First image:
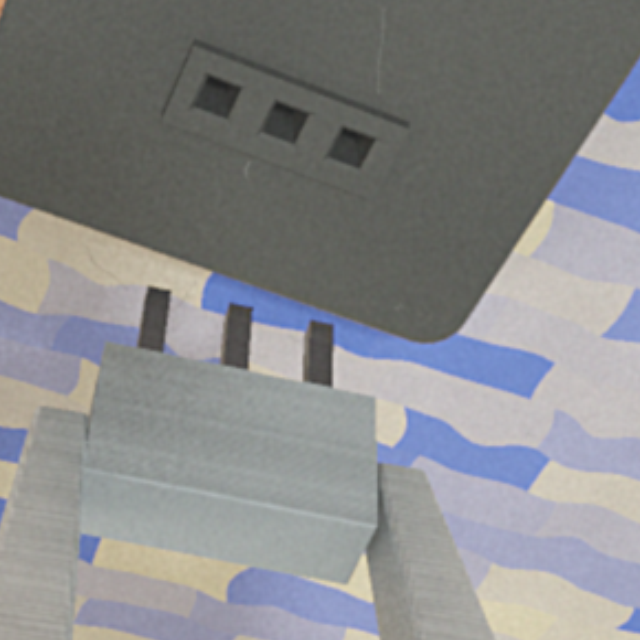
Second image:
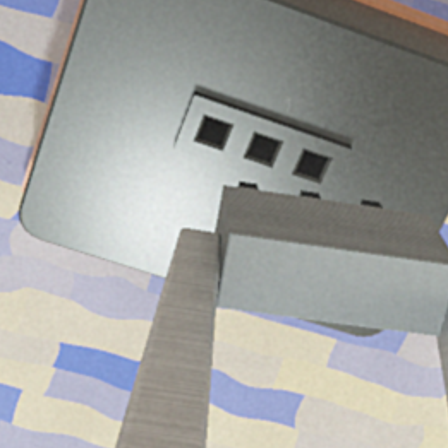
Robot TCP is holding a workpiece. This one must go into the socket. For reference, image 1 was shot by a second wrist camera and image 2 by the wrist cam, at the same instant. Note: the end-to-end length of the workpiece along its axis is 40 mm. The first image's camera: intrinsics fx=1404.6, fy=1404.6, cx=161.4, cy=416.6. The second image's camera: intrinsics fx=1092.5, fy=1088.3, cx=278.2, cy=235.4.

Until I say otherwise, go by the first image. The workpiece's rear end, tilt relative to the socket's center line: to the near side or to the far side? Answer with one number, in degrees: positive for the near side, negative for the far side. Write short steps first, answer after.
If it were straight, the workpiece would be seen about 35° from end-on
It's seen about 43° from end-on
Its rear end leans 43 - 35 = 8° to the far side, so its leading end points to the near side
=> -8
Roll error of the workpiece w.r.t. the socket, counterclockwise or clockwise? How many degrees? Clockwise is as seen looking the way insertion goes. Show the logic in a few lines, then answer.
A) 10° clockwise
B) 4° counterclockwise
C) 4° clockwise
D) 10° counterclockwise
Across its leading end, its midline runs from (145, 294) to (330, 332)
Matched to the socket, that would run from (149, 282) to (324, 343)
So it's rolled about 10° counterclockwise
=> D
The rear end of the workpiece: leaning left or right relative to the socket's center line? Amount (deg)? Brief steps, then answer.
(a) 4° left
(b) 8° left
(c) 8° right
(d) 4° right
Leading end at (238, 313)
30 mm back along its center line: (224, 470)
If it were straight, that would be at (240, 448)
The difference has a component of 16.9 px left
At about 7.74 px/mm, that's 16.9 / 7.74 = 2.2 mm
Its rear end leans asin(2.2 / 30) = 4° that way, so its leading end points right
=> a
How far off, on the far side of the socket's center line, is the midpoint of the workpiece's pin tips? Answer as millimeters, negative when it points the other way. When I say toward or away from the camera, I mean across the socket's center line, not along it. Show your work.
The first image: leading end at (238, 313), socket at (285, 125)
The second image: leading end at (308, 200), socket at (263, 149)
Let g be the gap along the axis, d the offset away from the first image's camera, and s the offset to the right in the first image
s ≈ -8.4 mm
In the first image it looks 26.0 mm out along the axis: 0.46 g + 0.89 d + 0.03 s = 26.0
In the second image it looks 10.1 mm out along the axis: 0.43 g - 0.9 d + 0.04 s = 10.1
Solving: g = 41.3 mm, d = 8.1 mm
=> 8.1
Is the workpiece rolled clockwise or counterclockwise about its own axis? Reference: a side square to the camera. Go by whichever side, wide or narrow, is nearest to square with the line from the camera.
Clockwise
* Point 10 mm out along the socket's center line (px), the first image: (287, 155)
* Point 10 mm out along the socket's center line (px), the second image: (264, 169)
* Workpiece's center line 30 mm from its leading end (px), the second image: (329, 262)
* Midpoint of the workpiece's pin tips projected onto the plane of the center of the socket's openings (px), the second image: (297, 113)
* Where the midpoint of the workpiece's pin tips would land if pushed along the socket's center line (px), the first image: (236, 172)
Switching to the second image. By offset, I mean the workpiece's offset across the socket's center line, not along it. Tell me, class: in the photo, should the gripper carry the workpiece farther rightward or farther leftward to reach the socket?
It should carry it farther leftward.
